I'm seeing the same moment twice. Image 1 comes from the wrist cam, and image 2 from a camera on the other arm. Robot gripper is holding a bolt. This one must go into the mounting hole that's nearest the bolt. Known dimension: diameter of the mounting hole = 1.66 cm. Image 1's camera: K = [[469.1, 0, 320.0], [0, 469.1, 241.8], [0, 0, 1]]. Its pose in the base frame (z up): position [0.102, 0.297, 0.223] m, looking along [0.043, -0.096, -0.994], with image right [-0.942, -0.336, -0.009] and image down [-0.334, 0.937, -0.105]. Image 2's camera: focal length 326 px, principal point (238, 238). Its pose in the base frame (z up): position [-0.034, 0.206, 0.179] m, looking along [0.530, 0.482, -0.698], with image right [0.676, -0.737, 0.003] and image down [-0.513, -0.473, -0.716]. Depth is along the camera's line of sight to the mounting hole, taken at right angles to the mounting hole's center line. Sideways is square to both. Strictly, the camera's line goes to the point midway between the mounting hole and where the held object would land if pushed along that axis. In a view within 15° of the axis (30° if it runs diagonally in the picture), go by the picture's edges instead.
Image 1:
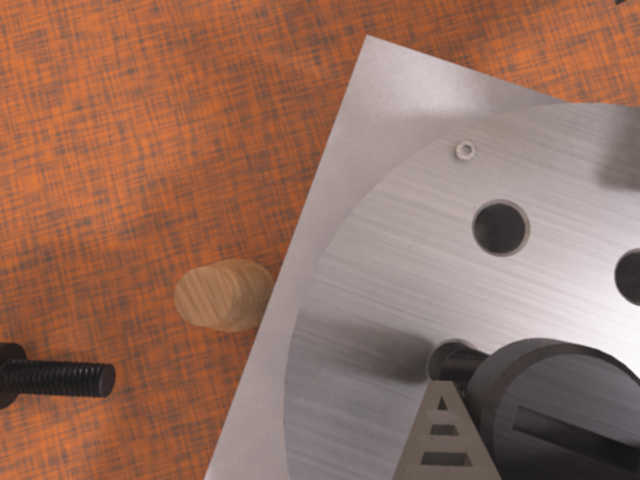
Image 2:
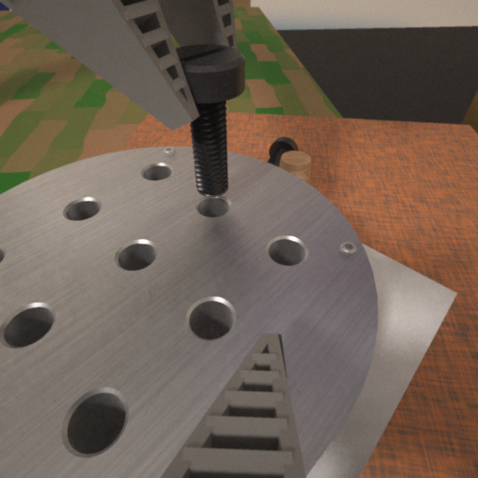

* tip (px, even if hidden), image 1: (466, 374)
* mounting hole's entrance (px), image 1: (455, 369)
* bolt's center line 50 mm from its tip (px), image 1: (548, 422)
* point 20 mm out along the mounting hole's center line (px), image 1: (476, 381)
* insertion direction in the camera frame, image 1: [0.01, 0.10, 0.99]
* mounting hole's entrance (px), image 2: (213, 205)
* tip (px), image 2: (212, 188)
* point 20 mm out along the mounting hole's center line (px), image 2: (211, 172)
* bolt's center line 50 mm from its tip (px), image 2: (205, 82)
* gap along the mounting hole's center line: 10.8 mm
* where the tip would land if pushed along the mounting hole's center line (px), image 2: (213, 205)
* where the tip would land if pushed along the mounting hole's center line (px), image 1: (455, 368)

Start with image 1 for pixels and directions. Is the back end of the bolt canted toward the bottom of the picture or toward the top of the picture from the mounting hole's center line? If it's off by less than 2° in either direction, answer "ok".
ok

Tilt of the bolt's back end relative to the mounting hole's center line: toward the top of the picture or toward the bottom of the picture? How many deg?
0°

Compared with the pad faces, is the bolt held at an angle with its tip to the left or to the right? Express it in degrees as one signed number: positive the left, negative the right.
0

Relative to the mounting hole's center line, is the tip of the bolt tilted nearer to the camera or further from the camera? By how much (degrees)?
0°
